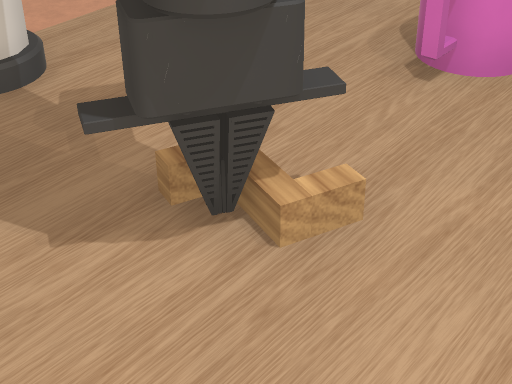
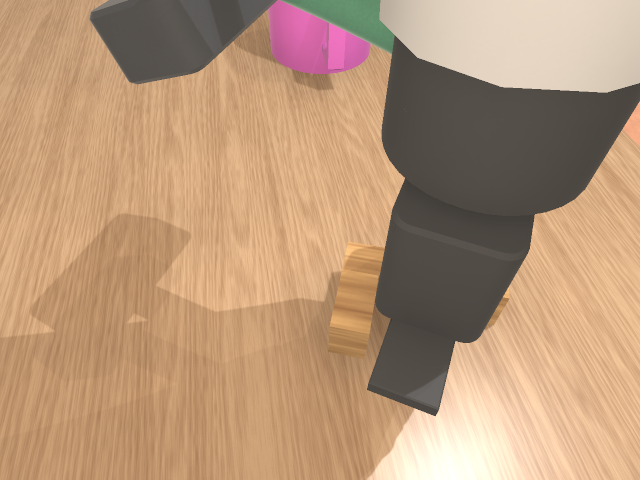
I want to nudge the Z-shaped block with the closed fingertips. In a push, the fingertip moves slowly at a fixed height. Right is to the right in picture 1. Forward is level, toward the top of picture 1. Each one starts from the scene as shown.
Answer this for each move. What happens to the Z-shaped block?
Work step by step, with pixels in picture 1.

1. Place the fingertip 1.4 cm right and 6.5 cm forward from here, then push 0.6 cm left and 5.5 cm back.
Center of mass: [257, 184]
Path: [247, 146] to [234, 196]
Looking along the push, its line passes 1.2 cm right of the center of mass.
Pushing on the right turns it counterclockwise.
Answer: It slides, and turns counterclockwise by about 30° (seen from above).

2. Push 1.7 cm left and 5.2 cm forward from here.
Center of mass: [257, 184]
Path: [219, 207] to [192, 157]
Looking along the push, its line passes 2.2 cm left of the center of mass.
Pushing on the left turns it clockwise.
Answer: It slides, and turns clockwise by about 25° (seen from above).

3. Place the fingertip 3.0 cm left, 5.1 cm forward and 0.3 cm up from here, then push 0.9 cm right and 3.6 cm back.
Center of mass: [257, 184]
Path: [169, 154] to [180, 187]
Looking along the push, its line passes 3.9 cm right of the center of mass.
Pushing on the right turns it counterclockwise.
Answer: It slides, and turns counterclockwise by about 20° (seen from above).

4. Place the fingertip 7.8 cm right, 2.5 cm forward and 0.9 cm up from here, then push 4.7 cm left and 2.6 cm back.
Center of mass: [257, 184]
Path: [366, 166] to [278, 193]
Looking along the push, its line passes 1.7 cm left of the center of mass.
Pushing on the left turns it clockwise.
Answer: It slides, and turns clockwise by about 25° (seen from above).
